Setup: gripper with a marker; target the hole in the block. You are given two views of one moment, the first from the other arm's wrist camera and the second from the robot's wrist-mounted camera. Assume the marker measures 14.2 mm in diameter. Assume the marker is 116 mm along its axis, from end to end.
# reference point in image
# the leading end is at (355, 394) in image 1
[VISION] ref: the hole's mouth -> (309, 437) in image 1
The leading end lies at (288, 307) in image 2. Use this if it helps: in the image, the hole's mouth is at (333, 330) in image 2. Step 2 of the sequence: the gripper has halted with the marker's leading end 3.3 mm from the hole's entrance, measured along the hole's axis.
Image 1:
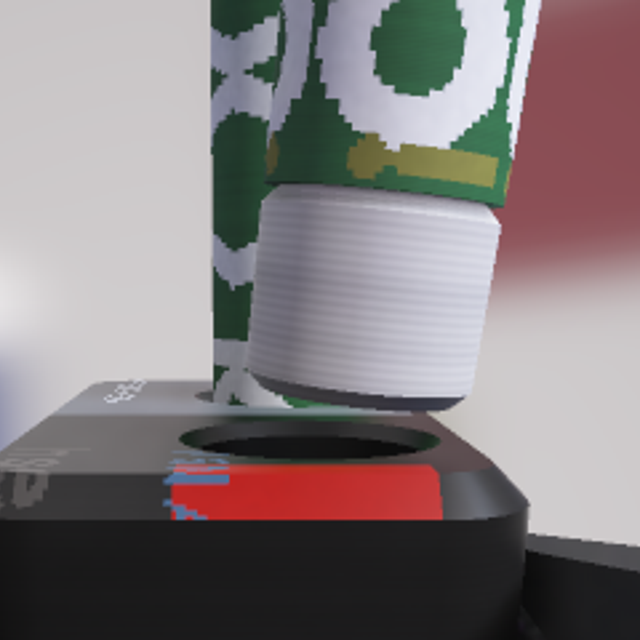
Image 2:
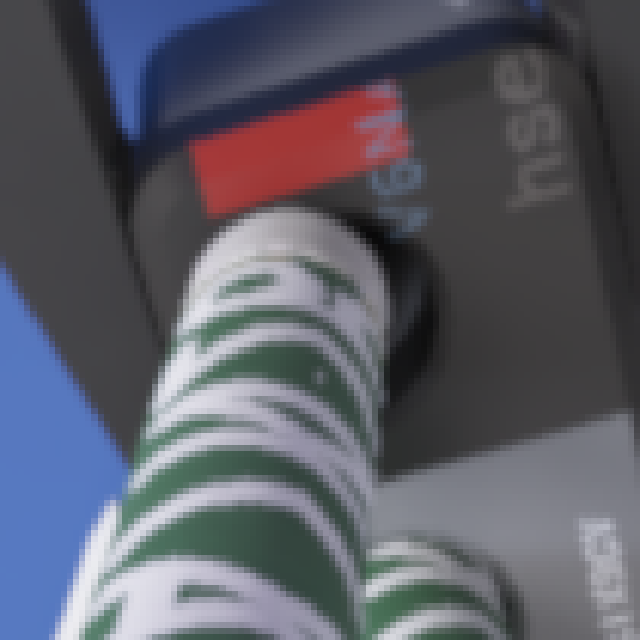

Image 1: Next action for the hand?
Tilt the marker's back end 6 degrees left, pivoting on its leading end. Move the marker 2.9 mm left and 3.4 mm away from the camera. Then slide it straight in.
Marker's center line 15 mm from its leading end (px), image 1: (391, 132)
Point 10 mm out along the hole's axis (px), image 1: (312, 281)
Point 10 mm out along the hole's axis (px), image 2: (342, 373)
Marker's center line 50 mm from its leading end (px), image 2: (234, 575)
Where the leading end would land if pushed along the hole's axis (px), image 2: (286, 293)
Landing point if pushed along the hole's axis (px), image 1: (353, 446)
